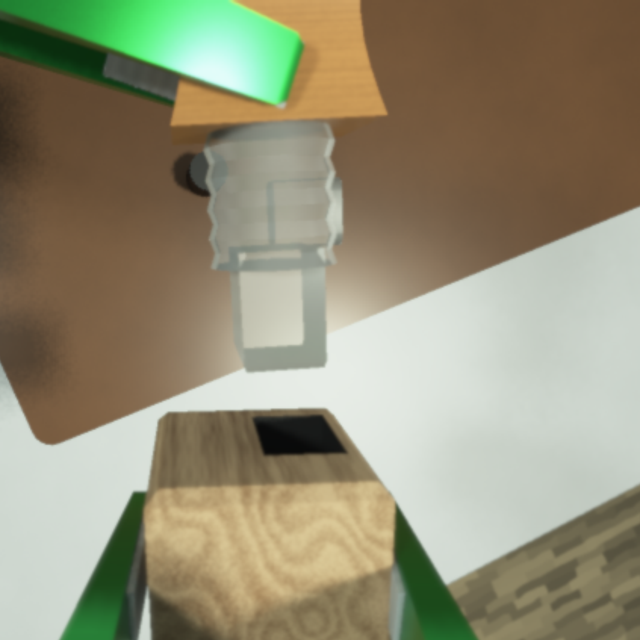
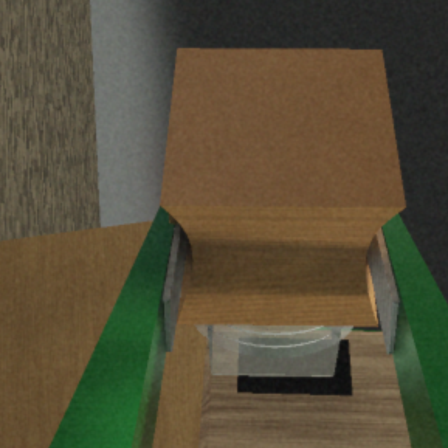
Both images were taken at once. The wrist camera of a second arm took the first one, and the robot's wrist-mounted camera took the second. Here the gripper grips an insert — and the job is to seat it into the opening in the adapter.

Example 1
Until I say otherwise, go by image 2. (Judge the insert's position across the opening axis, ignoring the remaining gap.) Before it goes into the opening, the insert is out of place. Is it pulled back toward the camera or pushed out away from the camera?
Pulled back
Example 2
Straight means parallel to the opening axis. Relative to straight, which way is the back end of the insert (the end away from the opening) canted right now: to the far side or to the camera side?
Camera side
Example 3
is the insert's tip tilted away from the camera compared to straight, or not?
yes
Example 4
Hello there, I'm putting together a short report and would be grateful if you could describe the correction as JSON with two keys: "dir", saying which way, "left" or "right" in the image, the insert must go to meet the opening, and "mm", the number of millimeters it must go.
{"dir": "right", "mm": 5}
